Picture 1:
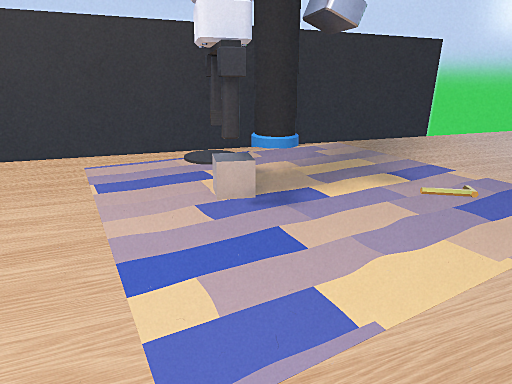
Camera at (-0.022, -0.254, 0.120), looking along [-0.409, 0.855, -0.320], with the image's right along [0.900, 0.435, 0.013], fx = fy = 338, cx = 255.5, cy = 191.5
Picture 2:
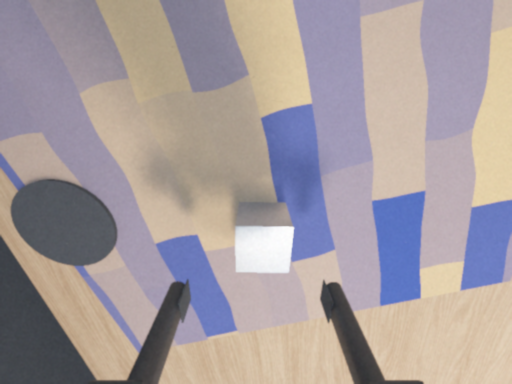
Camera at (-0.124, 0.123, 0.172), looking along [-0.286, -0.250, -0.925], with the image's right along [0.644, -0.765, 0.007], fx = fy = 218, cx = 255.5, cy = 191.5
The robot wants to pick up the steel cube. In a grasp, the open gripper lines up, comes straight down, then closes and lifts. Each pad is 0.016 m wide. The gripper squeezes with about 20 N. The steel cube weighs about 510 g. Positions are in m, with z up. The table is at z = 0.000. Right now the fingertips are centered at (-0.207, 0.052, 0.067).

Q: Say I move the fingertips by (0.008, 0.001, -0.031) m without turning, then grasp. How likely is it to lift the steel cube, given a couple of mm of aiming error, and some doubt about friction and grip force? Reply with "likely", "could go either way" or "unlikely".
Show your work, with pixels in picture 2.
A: Open fingertips: (206, 249) and (316, 249)
Their height above the table: 0.036 m
Way in: clear.
The fingers overlap it by 0.004 m from their tips.
Width at the pads: 0.040 m
Once gripped, the pads press on it head-on.
Weight: about 510 g
Center of mass: (262, 235), 0.002 m horizontally from the middle of where it's gripped
The pads can hold that.
Answer: likely

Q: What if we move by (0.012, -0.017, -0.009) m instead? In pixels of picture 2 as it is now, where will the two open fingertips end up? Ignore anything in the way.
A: (225, 280) and (347, 280)

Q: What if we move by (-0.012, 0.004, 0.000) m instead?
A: (175, 297) and (304, 297)

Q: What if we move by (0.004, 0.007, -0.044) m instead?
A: (200, 238) and (302, 238)

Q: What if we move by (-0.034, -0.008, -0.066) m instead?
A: (196, 259) and (282, 259)

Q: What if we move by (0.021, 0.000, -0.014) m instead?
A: (213, 254) and (338, 254)

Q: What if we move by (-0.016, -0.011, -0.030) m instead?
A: (199, 277) and (304, 278)
